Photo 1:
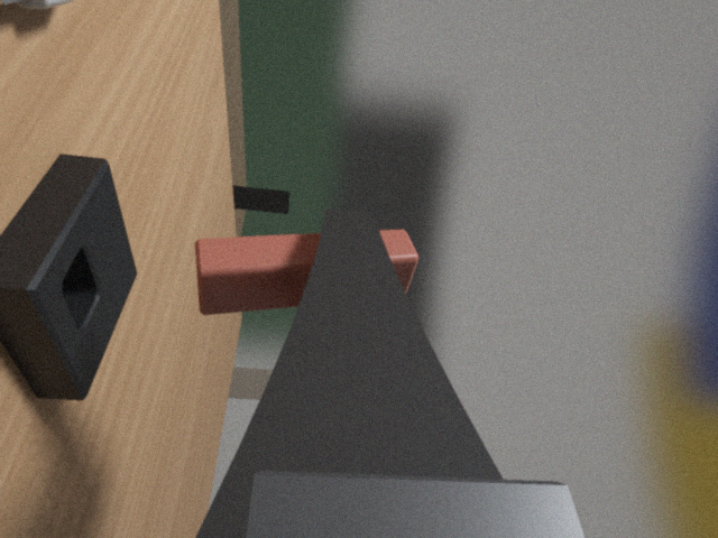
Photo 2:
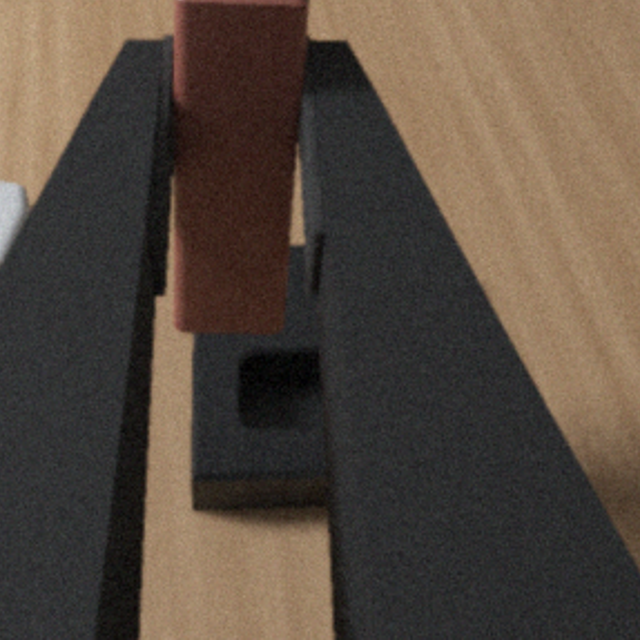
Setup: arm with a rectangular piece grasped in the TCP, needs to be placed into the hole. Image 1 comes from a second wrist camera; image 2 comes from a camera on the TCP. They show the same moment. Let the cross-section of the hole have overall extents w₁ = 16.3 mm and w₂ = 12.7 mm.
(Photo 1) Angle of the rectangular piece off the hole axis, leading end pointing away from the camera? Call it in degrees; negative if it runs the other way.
-11
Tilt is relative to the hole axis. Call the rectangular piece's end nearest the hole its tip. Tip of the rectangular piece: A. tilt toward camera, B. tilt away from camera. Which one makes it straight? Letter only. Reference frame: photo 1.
B
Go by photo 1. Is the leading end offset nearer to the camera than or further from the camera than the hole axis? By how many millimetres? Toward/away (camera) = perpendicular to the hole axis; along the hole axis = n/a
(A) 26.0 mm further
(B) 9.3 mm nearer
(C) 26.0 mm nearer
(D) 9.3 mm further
B
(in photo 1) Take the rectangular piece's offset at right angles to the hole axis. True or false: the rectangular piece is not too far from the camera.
True
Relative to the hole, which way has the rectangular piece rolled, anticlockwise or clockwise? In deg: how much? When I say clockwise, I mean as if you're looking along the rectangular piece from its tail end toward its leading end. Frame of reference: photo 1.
Clockwise, 1°
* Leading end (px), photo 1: (197, 277)
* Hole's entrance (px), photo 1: (83, 289)
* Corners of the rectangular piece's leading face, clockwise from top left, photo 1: (194, 241), (197, 282), (199, 313), (196, 272)
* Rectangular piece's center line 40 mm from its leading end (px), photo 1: (375, 265)
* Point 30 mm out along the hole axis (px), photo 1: (220, 300)
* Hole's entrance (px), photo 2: (294, 387)
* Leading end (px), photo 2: (228, 309)
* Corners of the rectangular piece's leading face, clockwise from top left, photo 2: (182, 285), (274, 287), (277, 334), (179, 332)
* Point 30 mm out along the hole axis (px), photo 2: (303, 275)
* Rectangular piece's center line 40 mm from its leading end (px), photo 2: (239, 41)
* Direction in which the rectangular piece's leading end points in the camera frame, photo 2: [-0.05, 0.86, 0.51]
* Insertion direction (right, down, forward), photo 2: [-0.02, 0.70, 0.71]
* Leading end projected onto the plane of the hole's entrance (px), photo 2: (229, 404)
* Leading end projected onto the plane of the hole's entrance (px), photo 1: (65, 266)
